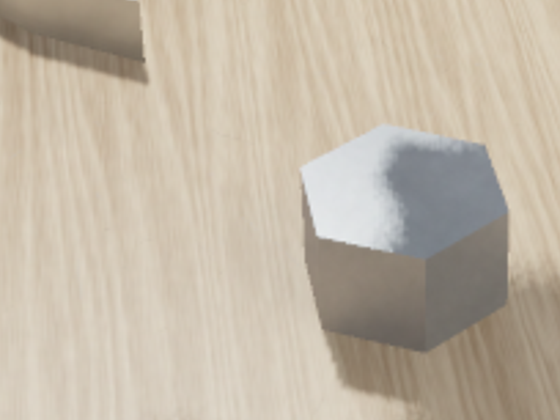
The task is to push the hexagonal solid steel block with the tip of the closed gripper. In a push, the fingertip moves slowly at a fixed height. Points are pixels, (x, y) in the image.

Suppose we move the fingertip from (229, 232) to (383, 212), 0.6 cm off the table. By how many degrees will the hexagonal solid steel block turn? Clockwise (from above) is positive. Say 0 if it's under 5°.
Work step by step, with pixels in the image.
In the image, it goes mostly right.
The center of mass is at (404, 236). Projected to the push's height, it's at (404, 267).
The push's line passes above the center of mass.
Pushing right, above the center of mass, turns it clockwise.
Answer: 31
